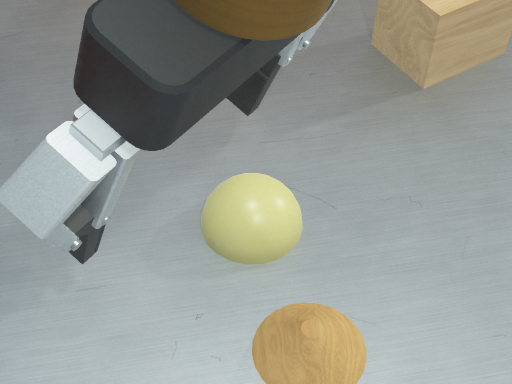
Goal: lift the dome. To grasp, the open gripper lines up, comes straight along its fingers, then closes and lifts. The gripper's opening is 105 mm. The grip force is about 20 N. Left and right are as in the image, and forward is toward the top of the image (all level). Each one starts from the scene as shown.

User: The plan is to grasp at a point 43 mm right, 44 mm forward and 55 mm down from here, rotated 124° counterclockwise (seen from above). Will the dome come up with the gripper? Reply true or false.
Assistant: false

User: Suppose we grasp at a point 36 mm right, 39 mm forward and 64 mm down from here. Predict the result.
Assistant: A finger hits the table on the way in.

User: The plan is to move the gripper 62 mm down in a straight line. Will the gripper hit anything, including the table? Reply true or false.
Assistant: true
